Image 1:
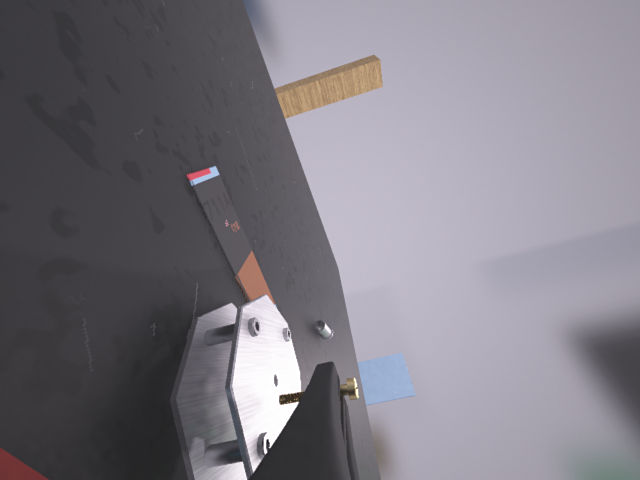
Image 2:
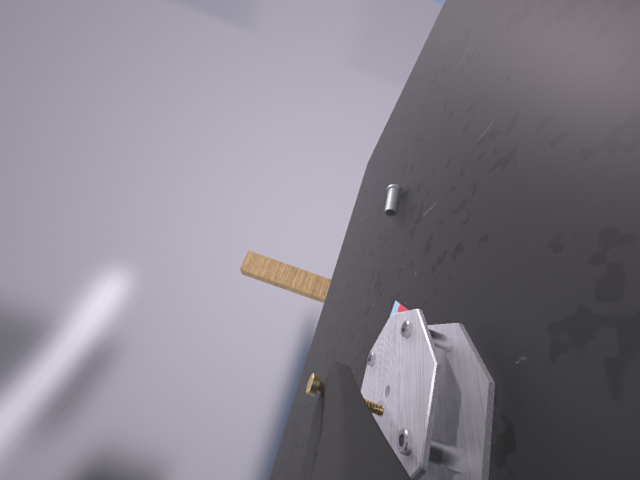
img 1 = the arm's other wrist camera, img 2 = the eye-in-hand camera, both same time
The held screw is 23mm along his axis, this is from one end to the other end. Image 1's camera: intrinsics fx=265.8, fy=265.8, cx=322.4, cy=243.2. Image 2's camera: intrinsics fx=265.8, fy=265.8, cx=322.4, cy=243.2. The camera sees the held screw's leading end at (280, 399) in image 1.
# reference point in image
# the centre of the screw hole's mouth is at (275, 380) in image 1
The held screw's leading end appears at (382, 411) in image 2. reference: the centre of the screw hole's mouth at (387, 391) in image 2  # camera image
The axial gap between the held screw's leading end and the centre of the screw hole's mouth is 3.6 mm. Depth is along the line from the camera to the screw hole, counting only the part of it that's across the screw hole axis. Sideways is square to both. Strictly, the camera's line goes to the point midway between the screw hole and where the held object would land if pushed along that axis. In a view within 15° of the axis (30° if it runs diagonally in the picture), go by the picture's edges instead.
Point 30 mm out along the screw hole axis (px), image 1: (362, 361)
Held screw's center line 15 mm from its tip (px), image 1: (328, 392)
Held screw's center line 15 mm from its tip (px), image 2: (335, 393)
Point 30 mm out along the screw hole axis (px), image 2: (302, 362)
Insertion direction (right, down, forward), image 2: [0.94, 0.34, 0.02]
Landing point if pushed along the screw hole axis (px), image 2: (393, 415)
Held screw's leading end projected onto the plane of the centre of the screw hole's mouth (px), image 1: (268, 402)
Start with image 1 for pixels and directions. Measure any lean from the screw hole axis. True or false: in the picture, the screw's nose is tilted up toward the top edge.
True
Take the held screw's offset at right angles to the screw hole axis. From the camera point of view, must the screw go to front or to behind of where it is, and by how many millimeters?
To behind, 8 mm
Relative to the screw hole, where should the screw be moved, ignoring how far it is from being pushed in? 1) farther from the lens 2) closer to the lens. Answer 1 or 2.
1
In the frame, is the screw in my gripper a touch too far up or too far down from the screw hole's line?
down
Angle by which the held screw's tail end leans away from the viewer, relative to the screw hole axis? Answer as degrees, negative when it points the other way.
2
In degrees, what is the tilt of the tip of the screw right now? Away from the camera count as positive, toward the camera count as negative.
-2°
